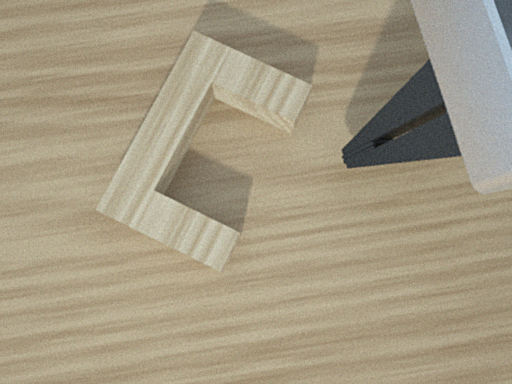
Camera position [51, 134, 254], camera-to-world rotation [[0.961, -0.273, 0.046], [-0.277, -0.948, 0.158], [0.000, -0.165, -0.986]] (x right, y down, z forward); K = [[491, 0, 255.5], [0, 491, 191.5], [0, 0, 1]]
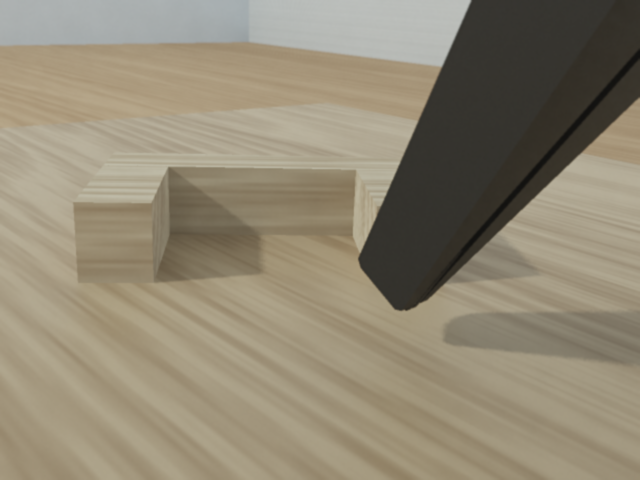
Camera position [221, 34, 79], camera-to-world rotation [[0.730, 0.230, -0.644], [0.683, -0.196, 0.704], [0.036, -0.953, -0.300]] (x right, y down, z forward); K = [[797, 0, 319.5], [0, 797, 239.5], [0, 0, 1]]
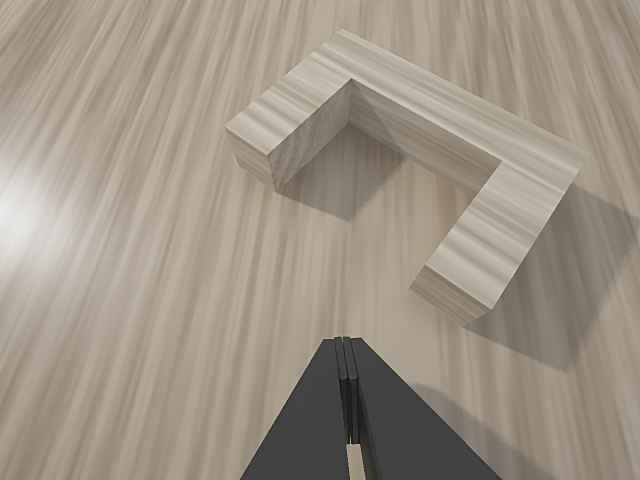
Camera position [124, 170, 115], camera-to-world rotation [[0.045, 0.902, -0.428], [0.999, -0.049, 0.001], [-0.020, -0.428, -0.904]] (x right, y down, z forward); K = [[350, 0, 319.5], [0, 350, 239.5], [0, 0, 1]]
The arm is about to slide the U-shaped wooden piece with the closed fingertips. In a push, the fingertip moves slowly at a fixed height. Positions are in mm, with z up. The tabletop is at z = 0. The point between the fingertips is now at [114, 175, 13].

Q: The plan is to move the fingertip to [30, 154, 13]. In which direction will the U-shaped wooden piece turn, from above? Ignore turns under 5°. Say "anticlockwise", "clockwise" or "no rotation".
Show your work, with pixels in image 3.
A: The push goes from [342, 363] to [270, 131].
In image 3, it goes mostly up.
The center of mass is at [406, 148].
The push's line passes left of the center of mass.
Pushing up, left of the center of mass, turns it clockwise.
Answer: clockwise

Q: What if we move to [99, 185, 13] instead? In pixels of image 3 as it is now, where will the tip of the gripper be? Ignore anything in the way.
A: [373, 306]
